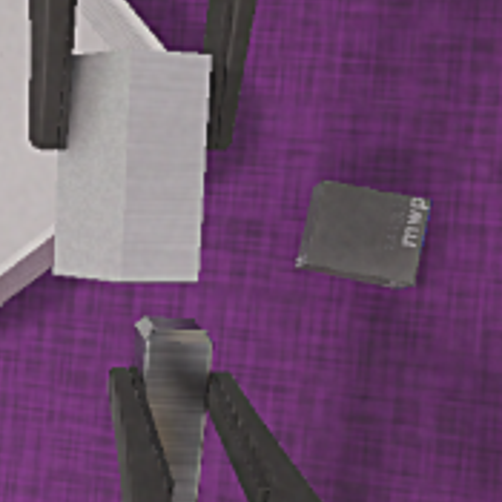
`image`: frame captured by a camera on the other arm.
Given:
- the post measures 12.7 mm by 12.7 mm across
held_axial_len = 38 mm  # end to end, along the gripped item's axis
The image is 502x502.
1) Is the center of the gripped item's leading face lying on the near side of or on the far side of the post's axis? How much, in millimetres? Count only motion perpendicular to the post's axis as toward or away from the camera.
Can't tell exactly from this view: somewhere between 7 mm to the near side and 3 mm to the far side. I'd look again from closer, or from another side.
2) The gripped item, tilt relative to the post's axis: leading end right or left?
right
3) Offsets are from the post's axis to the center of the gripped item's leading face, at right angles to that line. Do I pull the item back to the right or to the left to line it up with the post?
right
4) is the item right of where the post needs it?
no
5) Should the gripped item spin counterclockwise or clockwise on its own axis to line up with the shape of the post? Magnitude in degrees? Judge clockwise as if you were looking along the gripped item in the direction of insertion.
clockwise, 17 deg
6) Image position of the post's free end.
(173, 323)
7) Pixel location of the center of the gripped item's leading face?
(127, 274)
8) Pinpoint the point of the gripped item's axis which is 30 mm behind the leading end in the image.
(135, 109)
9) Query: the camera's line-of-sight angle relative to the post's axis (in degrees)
77 deg
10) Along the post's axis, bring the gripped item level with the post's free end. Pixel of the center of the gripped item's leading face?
(123, 323)
